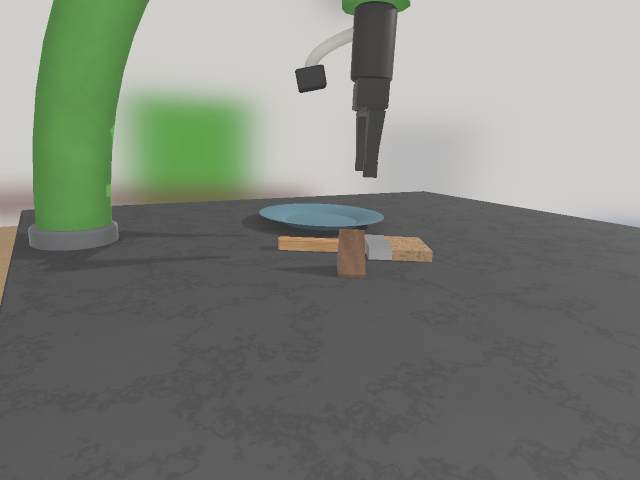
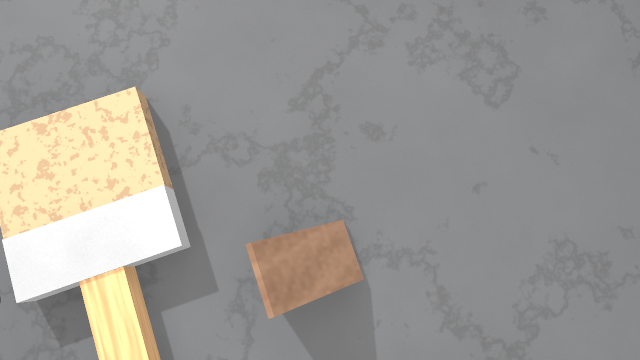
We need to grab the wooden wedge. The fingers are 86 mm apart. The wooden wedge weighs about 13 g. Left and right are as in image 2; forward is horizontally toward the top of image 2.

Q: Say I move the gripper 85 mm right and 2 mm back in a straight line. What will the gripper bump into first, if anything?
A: Nothing
